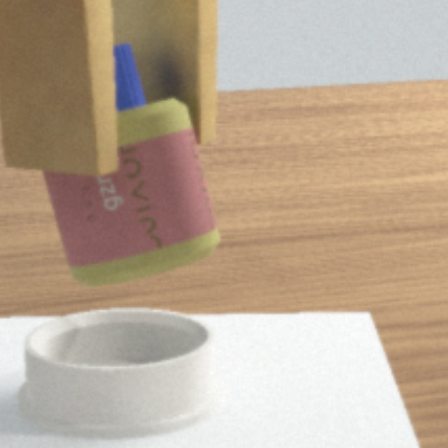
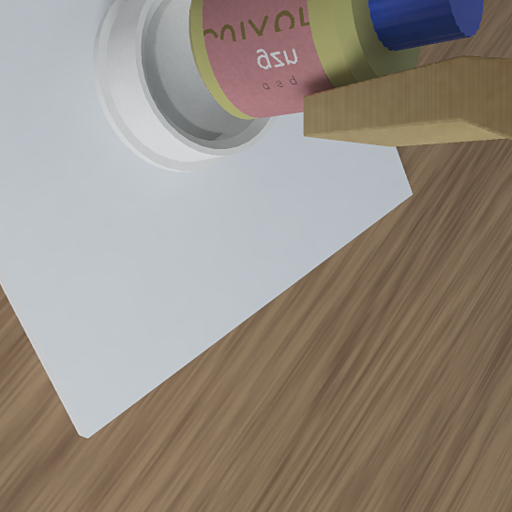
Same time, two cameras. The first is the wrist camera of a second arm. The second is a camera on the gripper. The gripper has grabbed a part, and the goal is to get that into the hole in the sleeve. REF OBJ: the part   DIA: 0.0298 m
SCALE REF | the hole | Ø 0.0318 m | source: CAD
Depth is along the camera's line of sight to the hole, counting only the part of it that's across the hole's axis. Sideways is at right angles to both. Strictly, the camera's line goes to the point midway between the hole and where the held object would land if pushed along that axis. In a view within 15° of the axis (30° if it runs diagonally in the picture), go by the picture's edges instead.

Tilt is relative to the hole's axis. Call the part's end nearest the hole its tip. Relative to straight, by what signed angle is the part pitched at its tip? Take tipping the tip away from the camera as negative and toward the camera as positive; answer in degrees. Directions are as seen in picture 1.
+9°

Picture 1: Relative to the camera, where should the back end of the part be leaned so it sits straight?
Toward the camera

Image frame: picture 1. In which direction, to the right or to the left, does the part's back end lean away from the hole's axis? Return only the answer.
left

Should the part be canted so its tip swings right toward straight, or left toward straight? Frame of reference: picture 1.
Left

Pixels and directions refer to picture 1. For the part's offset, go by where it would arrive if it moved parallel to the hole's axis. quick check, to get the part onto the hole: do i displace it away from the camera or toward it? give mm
away from the camera, 4 mm
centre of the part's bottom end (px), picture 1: (149, 268)
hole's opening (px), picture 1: (119, 336)
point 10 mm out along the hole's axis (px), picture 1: (117, 288)
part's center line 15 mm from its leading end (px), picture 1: (129, 193)
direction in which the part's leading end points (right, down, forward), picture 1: [0.25, 0.96, 0.16]
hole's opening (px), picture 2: (215, 61)
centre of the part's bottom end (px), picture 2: (233, 39)
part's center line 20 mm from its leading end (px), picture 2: (330, 16)
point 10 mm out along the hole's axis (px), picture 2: (246, 50)
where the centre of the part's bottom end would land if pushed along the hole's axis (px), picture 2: (185, 57)
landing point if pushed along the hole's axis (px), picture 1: (151, 341)

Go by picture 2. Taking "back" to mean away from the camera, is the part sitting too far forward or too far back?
too far forward

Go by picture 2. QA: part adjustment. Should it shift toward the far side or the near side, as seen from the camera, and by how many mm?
Far side, 7 mm
